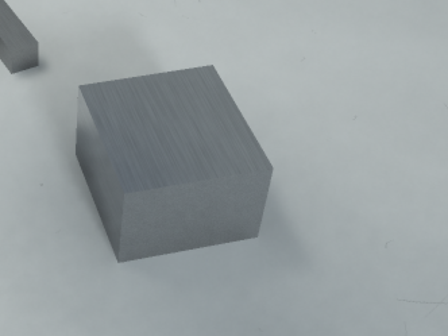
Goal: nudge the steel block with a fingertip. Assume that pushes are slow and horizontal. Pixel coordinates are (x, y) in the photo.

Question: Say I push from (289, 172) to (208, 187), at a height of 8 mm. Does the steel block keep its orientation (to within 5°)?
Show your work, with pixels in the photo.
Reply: In the photo, it goes mostly left.
The center of mass is at (167, 160). Projected to the push's height, it's at (164, 180).
The push's line passes below the center of mass.
Pushing left, below the center of mass, turns it clockwise.
Answer: No
